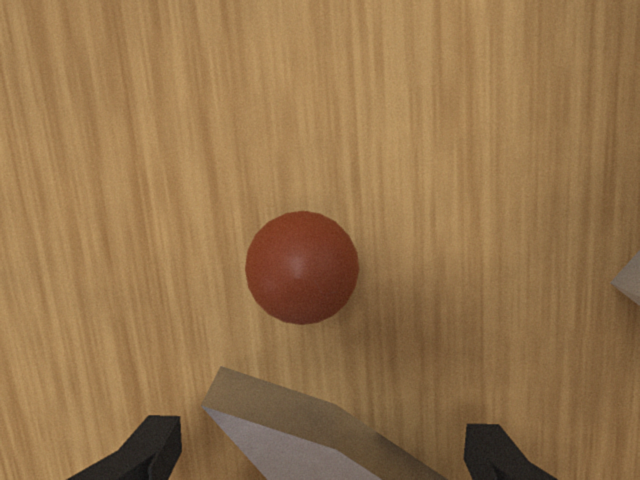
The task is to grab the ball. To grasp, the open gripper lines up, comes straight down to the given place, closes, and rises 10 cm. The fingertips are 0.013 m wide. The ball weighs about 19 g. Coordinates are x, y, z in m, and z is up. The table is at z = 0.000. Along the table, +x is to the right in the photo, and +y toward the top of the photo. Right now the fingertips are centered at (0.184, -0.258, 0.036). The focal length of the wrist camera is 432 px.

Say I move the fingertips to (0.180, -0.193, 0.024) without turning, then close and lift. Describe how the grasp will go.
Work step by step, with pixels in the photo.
Open fingertips: (169, 239) and (454, 245)
Their height above the table: 0.024 m
Way in: clear.
The fingers overlap it by 0.015 m from their tips.
Width at the pads: 0.036 m
Once gripped, the pads press on it about 15° from head-on.
Weight: about 19 g
Center of mass: (302, 267), 0.010 m horizontally from the middle of where it's gripped
The pads can hold that.
Answer: It's held firmly, and lifts cleanly.

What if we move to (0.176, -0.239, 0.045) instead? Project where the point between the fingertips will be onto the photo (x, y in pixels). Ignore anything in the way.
(297, 401)

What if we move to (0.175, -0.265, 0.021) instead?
(299, 429)

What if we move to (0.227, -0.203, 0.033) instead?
(460, 278)

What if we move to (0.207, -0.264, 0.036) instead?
(391, 454)
